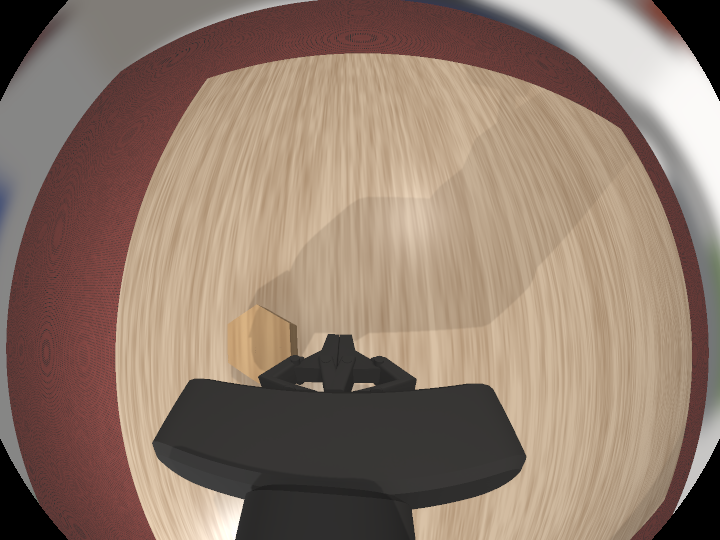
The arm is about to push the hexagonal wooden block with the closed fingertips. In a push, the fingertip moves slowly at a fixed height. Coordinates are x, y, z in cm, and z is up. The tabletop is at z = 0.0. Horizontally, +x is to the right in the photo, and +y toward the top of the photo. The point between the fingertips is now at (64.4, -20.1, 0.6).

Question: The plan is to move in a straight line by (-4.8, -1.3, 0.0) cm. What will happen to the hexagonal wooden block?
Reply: It slides, and turns clockwise by about 65° (seen from above).

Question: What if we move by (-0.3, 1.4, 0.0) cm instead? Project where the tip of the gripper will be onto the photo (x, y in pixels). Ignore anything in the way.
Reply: (334, 316)
